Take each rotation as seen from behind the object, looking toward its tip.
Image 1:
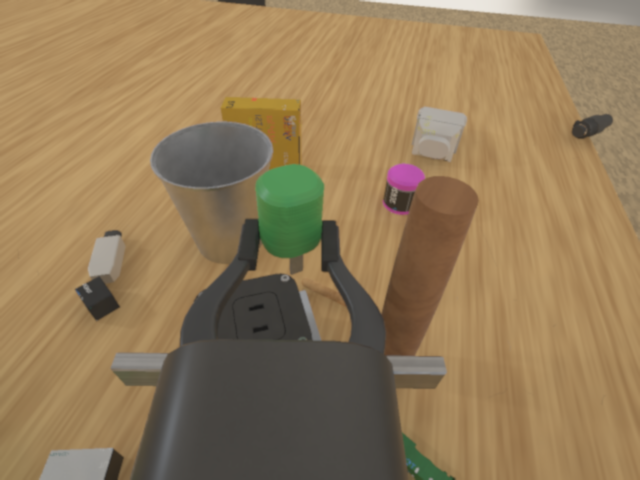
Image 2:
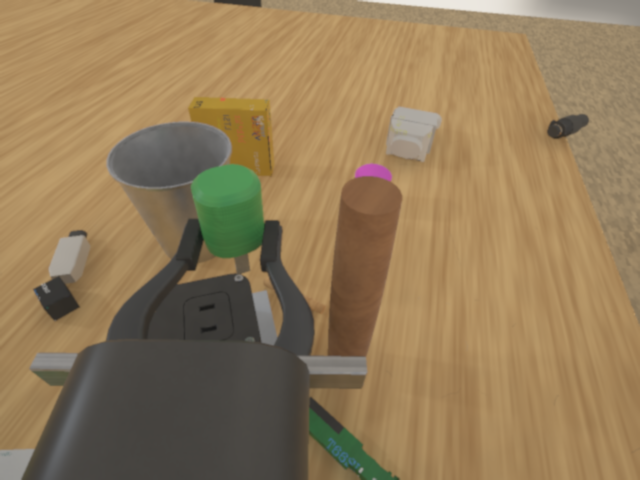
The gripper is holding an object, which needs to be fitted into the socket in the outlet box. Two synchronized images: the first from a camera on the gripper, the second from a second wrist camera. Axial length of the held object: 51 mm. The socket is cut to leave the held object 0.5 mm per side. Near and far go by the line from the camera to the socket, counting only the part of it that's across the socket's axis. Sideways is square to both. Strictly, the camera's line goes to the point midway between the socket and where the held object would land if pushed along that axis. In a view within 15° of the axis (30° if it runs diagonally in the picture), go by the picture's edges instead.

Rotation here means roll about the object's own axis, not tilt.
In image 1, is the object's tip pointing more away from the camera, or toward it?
Away

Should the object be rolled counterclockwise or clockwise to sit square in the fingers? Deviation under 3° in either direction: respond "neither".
Clockwise
